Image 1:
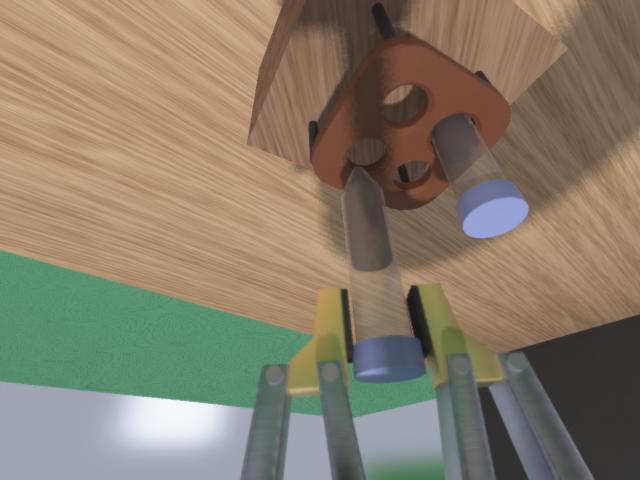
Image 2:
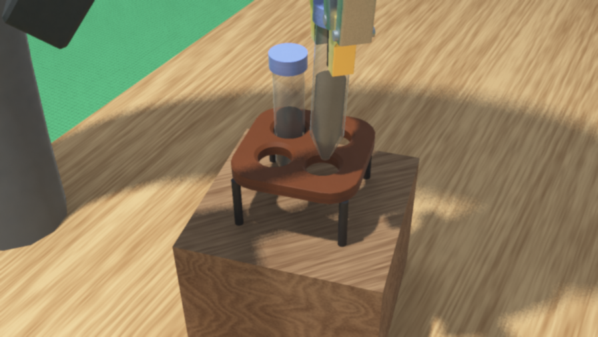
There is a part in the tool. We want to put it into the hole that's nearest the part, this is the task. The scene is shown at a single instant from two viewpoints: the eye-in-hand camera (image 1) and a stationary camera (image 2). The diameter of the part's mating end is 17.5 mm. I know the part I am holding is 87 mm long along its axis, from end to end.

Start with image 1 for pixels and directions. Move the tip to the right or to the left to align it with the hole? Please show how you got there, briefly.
Tip at [357, 170], hole at [367, 159]
Gap along the axis ≈ 7.1 mm
Pushed straight in, it lands at [355, 159]
Its miss has a component of 11.7 px to the left
Scale that way ≈ 2.2 px/mm
Offset = 11.7 / 2.2 = 5.3 mm
Final answer: Right

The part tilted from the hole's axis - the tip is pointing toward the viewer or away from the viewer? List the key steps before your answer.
Tip at [357, 170]
50 mm back along its center line: [372, 266]
If it were straight, that would be at [373, 263]
The difference has a component of 3.4 px away from the viewer
At about 1.51 px/mm, that's 3.4 / 1.51 = 2.3 mm
Its back end leans asin(2.3 / 50) = 3° that way, so its tip points toward the viewer
Final answer: Toward

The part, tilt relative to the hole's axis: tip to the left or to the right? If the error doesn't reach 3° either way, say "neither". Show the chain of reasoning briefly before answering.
Tip at [357, 170]
50 mm back along its center line: [372, 266]
If it were straight, that would be at [373, 263]
The difference has a component of 1.4 px to the left
At about 2.84 px/mm, that's 1.4 / 2.84 = 0.5 mm
Its back end leans asin(0.5 / 50) = 1° that way, so its tip points to the right
Final answer: neither
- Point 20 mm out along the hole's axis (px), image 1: [373, 189]
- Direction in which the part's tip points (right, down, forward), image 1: [-0.04, -0.82, 0.57]
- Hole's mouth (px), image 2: [322, 162]
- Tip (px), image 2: [325, 157]
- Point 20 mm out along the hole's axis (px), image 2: [322, 132]
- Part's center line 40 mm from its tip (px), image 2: [329, 92]
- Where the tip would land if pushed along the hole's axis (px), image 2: [324, 168]

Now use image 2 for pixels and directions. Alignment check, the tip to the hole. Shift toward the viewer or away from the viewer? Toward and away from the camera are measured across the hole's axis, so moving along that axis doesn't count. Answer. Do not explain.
Away

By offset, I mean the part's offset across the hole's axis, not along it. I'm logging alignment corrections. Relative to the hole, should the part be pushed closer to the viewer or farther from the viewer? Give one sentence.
It should be pushed farther from the viewer.
